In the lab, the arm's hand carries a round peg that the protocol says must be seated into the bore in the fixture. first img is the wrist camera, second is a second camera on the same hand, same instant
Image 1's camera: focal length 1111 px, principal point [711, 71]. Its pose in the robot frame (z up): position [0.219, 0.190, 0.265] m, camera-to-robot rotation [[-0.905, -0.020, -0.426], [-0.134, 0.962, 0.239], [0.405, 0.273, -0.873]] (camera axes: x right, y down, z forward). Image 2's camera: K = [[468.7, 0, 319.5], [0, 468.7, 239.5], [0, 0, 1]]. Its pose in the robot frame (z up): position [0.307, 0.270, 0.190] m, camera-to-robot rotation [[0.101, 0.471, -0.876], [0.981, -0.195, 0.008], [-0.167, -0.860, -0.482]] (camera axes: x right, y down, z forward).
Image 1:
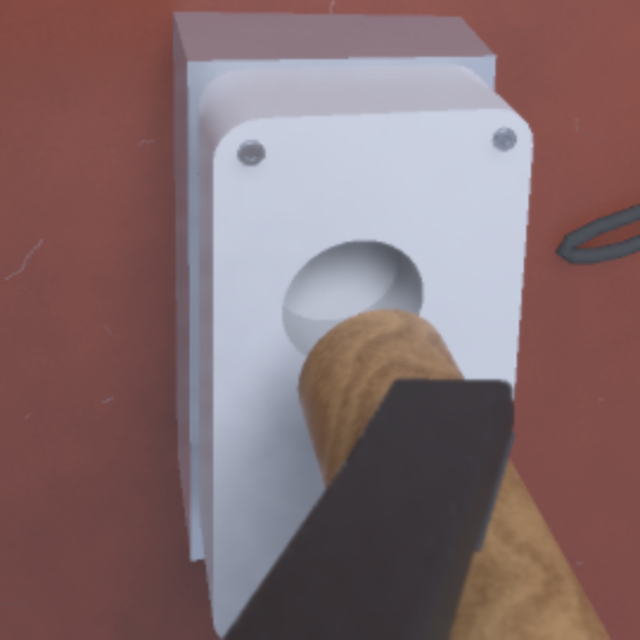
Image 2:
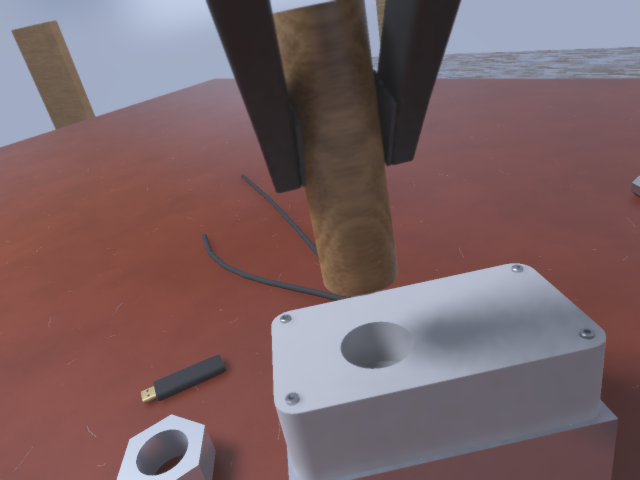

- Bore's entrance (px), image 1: [354, 303]
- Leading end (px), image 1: [375, 376]
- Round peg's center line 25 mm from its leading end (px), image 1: [416, 472]
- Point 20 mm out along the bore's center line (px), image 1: [380, 361]
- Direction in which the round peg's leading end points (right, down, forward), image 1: [-0.47, -0.27, 0.84]
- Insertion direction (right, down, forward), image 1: [-0.47, -0.27, 0.84]
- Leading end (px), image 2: [360, 275]
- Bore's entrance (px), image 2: [376, 343]
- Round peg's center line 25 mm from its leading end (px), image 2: [347, 196]
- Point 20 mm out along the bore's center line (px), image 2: [368, 291]
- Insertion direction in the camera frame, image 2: [0.18, 0.89, 0.42]
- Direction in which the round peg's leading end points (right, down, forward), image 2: [0.18, 0.89, 0.42]
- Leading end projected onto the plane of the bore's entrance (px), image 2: [372, 349]
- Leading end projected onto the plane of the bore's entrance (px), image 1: [340, 295]
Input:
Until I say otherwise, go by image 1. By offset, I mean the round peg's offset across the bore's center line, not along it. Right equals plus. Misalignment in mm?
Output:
-1.5 mm
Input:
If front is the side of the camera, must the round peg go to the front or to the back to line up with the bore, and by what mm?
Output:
To the back, 2.6 mm.
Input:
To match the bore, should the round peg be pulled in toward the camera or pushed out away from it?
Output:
Pushed out
